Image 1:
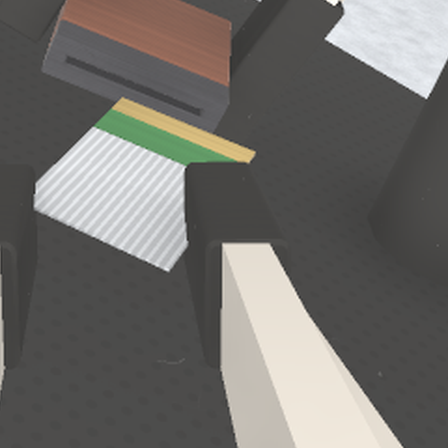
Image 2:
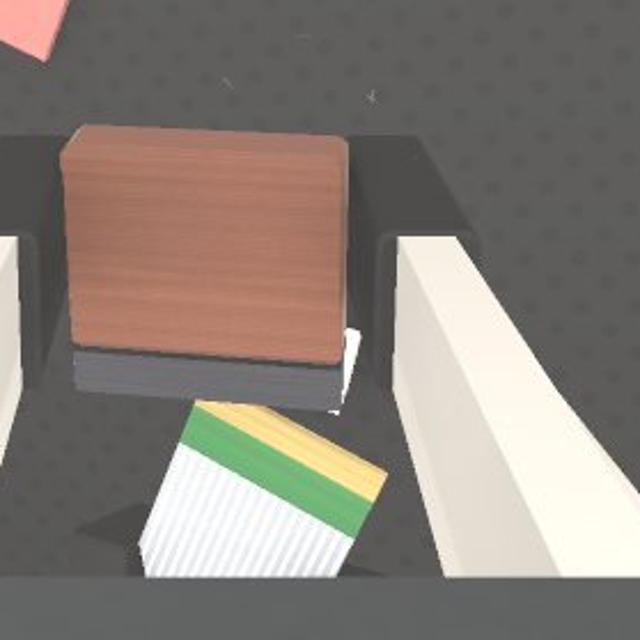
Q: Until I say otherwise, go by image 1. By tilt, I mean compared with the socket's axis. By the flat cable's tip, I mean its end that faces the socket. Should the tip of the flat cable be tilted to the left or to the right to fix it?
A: The tip should be tilted to the left.

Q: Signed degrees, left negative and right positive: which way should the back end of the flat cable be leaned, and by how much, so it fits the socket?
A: +20°

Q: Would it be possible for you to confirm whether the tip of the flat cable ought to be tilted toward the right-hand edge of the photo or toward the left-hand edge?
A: It ought to be tilted toward the left-hand edge.

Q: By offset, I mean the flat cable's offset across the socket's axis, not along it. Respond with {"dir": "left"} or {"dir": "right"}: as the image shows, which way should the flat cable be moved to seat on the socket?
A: {"dir": "left"}

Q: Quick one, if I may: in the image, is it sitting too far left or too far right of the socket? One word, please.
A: right

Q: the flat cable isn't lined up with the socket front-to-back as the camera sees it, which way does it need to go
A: forward, toward the camera

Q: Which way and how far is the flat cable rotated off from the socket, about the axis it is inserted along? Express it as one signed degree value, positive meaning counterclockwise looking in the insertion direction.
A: +12°

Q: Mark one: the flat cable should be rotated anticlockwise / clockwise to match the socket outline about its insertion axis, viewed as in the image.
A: clockwise

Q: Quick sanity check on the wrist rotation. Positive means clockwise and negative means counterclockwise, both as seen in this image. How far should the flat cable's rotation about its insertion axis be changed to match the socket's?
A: 12°

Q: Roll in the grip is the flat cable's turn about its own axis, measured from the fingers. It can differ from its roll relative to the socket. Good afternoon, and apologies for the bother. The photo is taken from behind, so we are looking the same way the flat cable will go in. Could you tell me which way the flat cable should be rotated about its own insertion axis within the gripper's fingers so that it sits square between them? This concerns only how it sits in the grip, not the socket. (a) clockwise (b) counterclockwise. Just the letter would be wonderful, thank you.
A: b

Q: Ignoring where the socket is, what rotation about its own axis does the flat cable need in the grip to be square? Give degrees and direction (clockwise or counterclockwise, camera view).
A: 11° counterclockwise
